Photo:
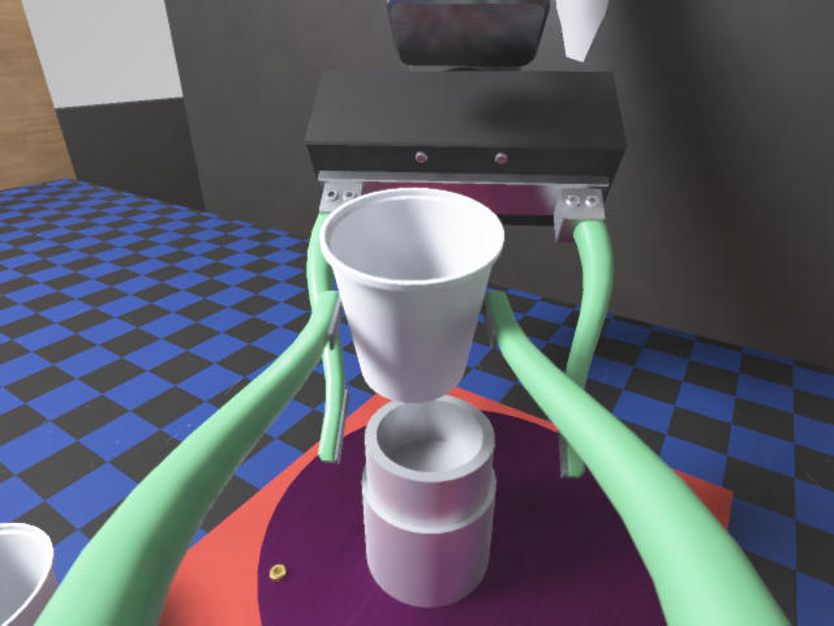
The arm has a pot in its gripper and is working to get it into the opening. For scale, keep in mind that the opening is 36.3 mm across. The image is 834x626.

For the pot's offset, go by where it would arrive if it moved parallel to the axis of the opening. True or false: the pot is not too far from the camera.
False
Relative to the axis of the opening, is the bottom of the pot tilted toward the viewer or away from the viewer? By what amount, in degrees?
Away, 11.9°
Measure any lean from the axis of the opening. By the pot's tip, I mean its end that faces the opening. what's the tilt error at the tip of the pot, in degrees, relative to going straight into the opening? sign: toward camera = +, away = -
-11.9°
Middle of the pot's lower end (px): (413, 363)
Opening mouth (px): (429, 432)
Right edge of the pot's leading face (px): (464, 363)
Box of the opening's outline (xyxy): [376, 399, 483, 472]
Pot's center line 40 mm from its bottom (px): (412, 257)
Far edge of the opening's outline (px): (429, 399)
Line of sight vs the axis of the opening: 48.8°
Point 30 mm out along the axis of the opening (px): (431, 358)
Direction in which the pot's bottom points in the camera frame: [0.00, 0.77, 0.64]
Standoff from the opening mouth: 27 mm
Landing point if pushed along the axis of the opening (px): (413, 429)
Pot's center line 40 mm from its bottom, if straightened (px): (413, 243)
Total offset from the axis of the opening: 6 mm
